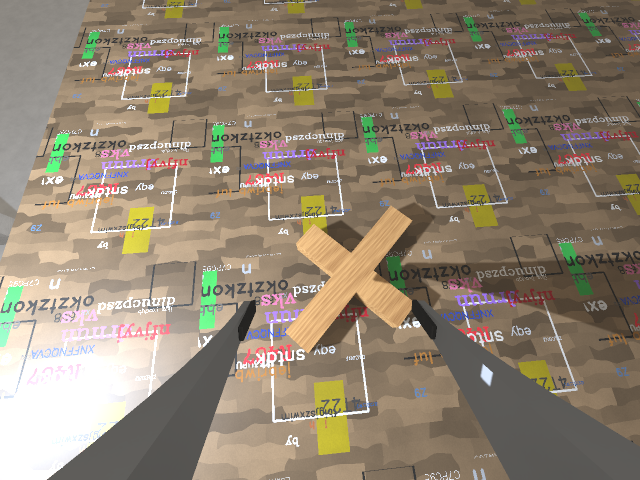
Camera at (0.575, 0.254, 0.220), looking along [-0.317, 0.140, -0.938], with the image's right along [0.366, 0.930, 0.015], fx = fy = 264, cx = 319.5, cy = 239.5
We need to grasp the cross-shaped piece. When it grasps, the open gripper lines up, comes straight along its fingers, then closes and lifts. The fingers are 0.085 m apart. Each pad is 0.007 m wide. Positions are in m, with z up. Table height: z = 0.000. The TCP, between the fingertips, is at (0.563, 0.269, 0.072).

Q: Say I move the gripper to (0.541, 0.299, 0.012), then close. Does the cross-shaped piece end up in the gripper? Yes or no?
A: Yes

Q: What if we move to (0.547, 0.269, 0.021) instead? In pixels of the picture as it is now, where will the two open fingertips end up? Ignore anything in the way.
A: (264, 292) and (378, 292)

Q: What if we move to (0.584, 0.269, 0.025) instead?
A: (279, 343) and (402, 342)
